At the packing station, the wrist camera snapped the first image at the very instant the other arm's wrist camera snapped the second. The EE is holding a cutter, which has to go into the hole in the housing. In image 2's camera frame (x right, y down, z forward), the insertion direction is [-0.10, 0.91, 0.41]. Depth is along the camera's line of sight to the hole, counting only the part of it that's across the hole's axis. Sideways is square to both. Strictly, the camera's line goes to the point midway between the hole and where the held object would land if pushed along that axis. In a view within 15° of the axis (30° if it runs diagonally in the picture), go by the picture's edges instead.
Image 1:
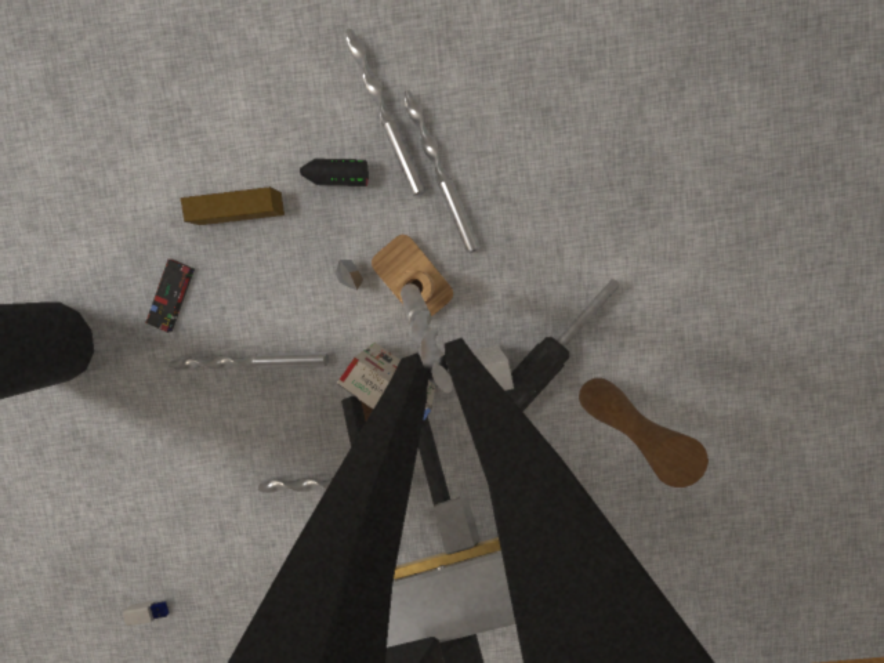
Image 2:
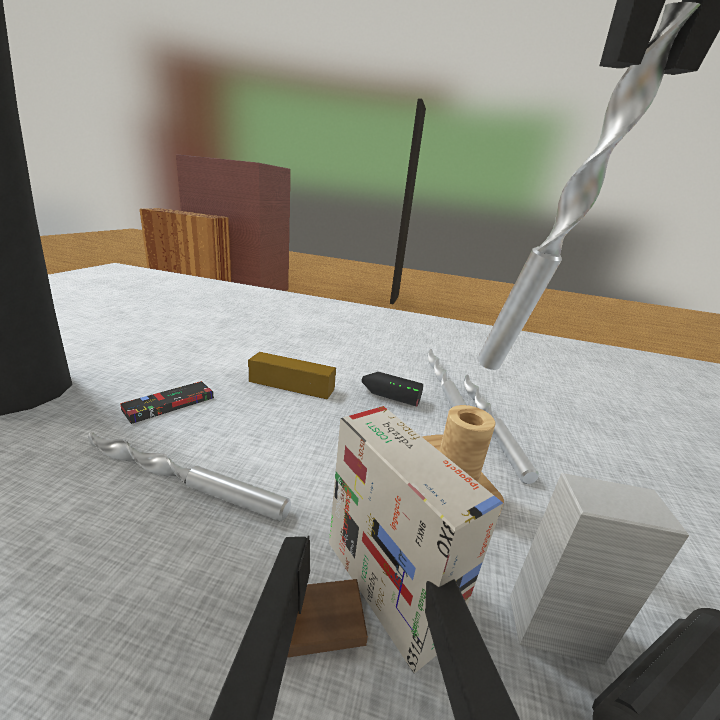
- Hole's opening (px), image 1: (413,287)
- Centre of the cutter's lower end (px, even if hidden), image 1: (410,292)
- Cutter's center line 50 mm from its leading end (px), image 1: (418,315)
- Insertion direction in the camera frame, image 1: [0.03, -0.11, 0.99]
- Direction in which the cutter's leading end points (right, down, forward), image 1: [-0.15, -0.31, 0.94]
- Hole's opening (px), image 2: (471,417)
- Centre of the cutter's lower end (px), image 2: (487,363)
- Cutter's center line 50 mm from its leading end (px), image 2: (539,267)
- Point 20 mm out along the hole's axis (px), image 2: (480,383)
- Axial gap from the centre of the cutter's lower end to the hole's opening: 32.0 mm
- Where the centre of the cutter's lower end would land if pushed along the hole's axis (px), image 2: (472,419)
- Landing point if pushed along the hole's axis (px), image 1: (414,291)

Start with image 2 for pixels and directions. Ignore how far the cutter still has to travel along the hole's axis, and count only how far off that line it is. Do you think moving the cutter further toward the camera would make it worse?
Yes

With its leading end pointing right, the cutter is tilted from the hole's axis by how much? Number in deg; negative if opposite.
-11

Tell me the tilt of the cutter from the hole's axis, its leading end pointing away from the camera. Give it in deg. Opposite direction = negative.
11

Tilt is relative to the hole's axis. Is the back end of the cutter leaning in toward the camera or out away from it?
toward

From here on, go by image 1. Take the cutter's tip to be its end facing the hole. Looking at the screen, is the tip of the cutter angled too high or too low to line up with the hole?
Too high
